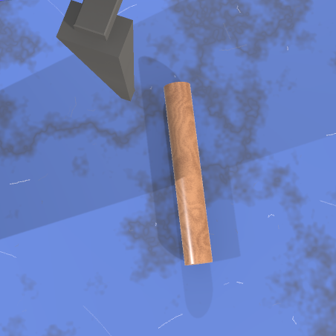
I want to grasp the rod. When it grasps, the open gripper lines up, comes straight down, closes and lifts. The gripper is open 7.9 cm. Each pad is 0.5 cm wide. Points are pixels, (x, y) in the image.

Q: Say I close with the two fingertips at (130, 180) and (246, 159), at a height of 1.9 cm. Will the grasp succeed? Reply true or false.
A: false
